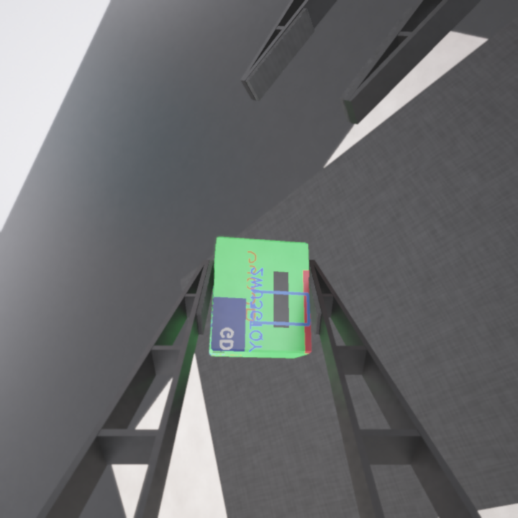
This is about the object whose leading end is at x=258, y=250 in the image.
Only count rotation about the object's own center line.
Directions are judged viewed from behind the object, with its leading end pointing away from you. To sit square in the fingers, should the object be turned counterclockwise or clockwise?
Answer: counterclockwise
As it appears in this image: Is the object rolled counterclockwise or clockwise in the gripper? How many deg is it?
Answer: clockwise, 8.6°
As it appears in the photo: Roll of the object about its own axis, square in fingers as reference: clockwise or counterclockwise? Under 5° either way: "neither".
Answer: clockwise
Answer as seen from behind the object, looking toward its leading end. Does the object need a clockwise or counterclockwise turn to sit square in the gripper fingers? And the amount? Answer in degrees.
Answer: counterclockwise, 8.6°
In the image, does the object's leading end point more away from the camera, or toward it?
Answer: away
